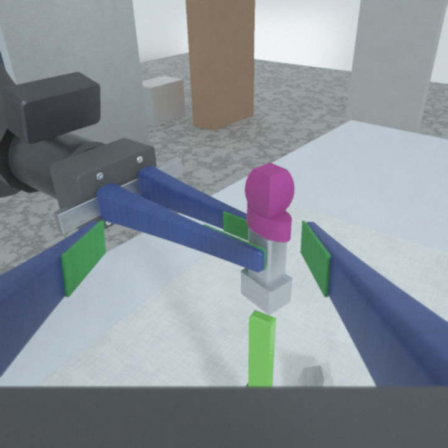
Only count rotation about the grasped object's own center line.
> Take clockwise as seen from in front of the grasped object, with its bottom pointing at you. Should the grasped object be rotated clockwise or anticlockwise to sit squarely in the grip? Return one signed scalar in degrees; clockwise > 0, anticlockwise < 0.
+12
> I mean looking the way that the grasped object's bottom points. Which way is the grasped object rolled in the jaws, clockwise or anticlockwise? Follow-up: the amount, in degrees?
clockwise, 12°
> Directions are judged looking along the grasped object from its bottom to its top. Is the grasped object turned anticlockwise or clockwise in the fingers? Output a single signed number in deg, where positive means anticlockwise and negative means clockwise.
+12
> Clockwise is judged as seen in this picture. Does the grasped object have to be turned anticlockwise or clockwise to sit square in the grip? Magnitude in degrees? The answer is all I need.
anticlockwise, 12°
